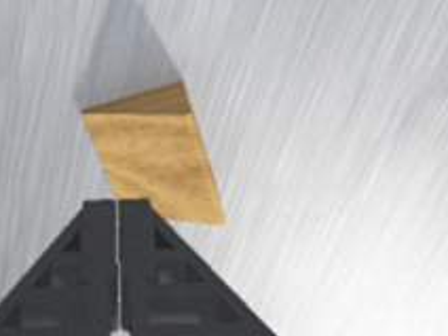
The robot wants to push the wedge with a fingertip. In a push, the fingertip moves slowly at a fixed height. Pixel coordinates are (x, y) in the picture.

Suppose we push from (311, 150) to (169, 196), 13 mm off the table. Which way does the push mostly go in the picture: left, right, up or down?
left

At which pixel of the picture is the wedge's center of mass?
(165, 157)

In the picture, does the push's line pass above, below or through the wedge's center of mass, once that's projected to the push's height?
Below it

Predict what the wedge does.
It slides, and turns clockwise by about 45° (seen from above).
